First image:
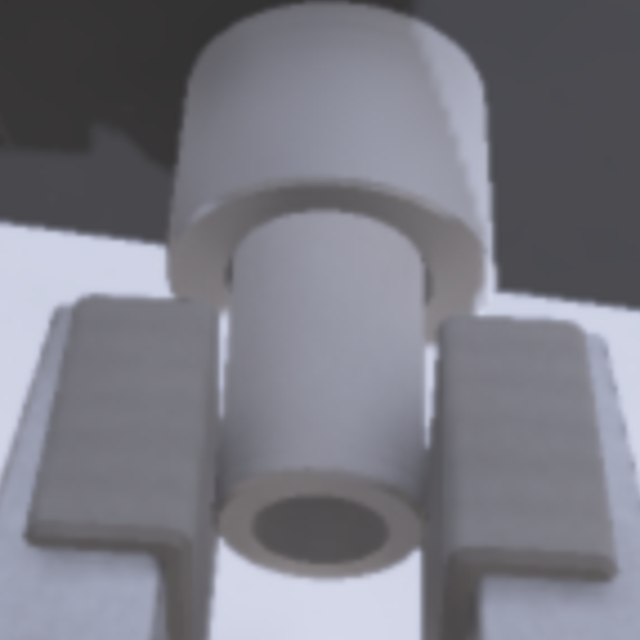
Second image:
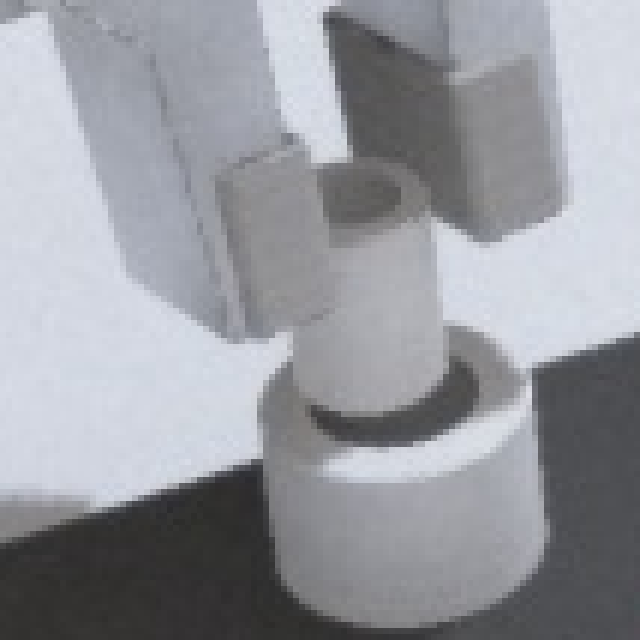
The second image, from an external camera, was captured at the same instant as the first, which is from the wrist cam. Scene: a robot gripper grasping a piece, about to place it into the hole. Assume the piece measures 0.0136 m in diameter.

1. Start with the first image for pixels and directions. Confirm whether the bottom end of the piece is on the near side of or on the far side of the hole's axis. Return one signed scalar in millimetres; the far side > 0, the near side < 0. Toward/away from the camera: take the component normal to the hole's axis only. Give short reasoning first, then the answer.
The first image: leading end at [327, 268], hole at [328, 283]
The second image: leading end at [370, 368], hole at [393, 396]
Let g be the gap along the axis, d the offset away from the first image's camera, and s the offset to the right in the first image
s ≈ -0.1 mm
In the first image it looks -1.0 mm out along the axis: 0.84 g + 0.54 d = -1.0
In the second image it looks 2.7 mm out along the axis: 0.82 g - 0.51 d + 0.26 s = 2.7
Solving: g = 1.1 mm, d = -3.6 mm
Final answer: -3.6
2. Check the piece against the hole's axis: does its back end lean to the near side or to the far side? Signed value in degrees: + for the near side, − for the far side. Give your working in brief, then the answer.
Leading end at [327, 268]
10 mm back along its center line: [323, 406]
If it were straight, that would be at [322, 405]
The difference has a component of 0.3 px to the far side
At about 8.14 px/mm, that's 0.3 / 8.14 = 0.0 mm
Its back end leans asin(0.0 / 10) = 0° that way
Final answer: 0
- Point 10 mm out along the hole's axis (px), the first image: [323, 417]
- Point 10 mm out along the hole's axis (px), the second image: [382, 302]
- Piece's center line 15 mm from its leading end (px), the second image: [354, 226]
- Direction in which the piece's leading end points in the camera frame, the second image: [0.11, 0.81, 0.58]
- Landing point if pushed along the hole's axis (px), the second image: [371, 378]
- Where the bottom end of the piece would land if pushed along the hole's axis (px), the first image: [328, 254]
